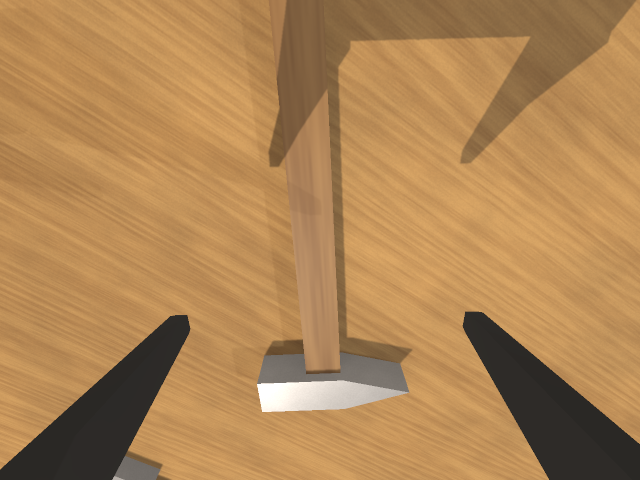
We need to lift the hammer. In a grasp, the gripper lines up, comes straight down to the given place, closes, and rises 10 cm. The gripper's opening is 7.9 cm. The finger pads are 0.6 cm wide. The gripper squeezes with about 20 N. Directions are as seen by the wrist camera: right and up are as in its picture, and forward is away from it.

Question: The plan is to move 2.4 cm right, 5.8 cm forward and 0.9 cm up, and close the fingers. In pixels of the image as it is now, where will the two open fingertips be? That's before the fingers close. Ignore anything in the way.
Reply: (290, 270) and (455, 268)

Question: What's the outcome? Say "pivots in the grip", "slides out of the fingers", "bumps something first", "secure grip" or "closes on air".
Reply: pivots in the grip
